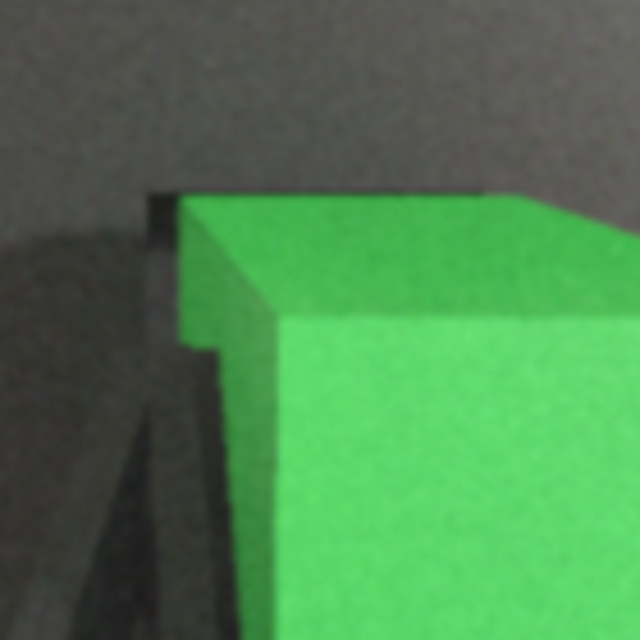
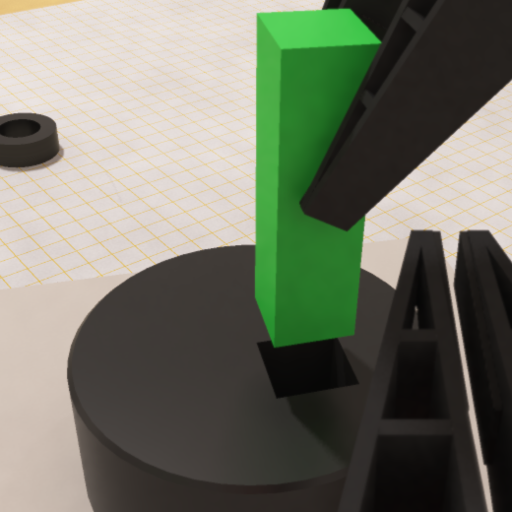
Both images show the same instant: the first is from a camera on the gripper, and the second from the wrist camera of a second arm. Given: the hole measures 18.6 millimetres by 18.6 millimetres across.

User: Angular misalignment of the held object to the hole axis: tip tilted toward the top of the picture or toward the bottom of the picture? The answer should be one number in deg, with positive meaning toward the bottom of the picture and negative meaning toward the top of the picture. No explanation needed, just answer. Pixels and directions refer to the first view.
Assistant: 0
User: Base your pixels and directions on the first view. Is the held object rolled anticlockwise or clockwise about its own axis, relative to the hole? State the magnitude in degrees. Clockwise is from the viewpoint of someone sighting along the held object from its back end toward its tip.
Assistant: 0 degrees
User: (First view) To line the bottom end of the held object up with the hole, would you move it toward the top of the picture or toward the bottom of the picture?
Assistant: Down
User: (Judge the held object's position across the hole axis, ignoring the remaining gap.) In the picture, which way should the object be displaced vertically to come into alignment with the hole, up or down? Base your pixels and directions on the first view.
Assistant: Down
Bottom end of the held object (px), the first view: (348, 365)
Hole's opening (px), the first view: (313, 358)
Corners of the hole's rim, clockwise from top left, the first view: (147, 190), (484, 190), (476, 523), (145, 523)
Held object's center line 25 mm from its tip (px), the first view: (408, 432)
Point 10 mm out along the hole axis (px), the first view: (330, 379)
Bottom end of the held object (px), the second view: (303, 315)
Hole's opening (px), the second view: (306, 362)
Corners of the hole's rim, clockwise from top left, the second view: (256, 342), (334, 330), (359, 384), (276, 398)
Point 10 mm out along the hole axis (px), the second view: (308, 328)
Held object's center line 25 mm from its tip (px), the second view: (308, 216)
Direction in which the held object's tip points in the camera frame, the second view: [-0.06, 0.81, 0.59]
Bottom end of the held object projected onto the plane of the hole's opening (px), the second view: (301, 362)
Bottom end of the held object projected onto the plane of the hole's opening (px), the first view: (323, 338)
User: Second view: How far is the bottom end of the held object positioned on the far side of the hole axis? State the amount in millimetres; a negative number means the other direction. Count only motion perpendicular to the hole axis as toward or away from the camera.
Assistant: 0
